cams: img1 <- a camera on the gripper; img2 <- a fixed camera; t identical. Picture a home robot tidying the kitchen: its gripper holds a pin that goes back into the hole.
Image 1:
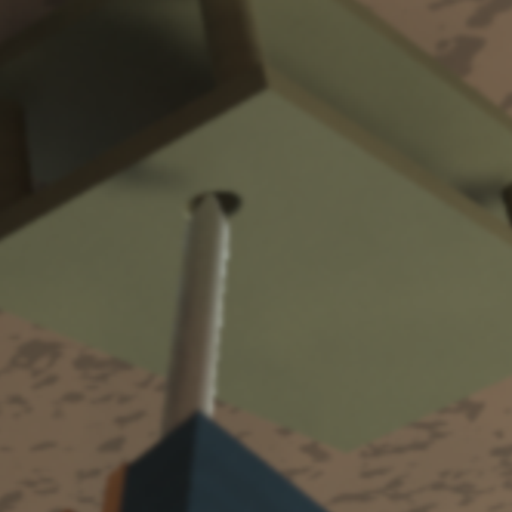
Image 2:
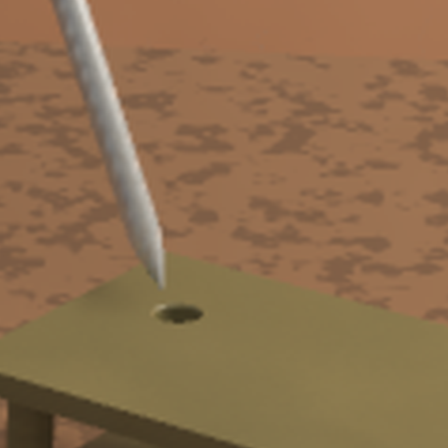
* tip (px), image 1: (210, 195)
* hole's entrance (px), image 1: (212, 206)
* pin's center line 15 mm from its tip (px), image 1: (200, 293)
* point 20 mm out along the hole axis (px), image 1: (249, 405)
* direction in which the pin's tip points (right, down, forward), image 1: [0.00, -0.45, 0.89]
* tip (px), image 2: (161, 288)
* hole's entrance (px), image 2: (177, 313)
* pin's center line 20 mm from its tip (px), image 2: (105, 115)
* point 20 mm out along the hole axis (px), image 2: (181, 139)
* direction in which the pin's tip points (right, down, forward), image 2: [0.31, 0.95, -0.09]
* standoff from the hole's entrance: 1 mm
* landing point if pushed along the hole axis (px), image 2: (161, 299)
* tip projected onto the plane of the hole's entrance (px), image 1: (208, 183)
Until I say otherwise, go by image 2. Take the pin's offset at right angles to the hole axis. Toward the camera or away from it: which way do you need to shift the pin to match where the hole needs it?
Toward
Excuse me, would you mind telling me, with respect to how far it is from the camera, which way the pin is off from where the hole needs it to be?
Too far from the camera
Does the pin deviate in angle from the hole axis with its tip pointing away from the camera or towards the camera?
towards
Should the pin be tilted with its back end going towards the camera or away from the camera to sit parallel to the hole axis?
towards
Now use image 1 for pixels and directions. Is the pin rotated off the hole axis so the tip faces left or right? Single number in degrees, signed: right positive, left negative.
9
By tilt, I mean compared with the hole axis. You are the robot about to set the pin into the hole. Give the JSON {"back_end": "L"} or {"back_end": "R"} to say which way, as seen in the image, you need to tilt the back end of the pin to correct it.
{"back_end": "R"}
